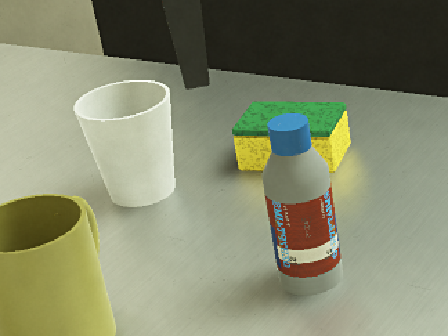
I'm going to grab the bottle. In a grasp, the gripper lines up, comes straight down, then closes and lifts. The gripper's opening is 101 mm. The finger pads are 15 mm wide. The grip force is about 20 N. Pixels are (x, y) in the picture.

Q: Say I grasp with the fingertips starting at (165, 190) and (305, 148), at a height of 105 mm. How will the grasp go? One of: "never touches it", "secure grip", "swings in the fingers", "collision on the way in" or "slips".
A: collision on the way in
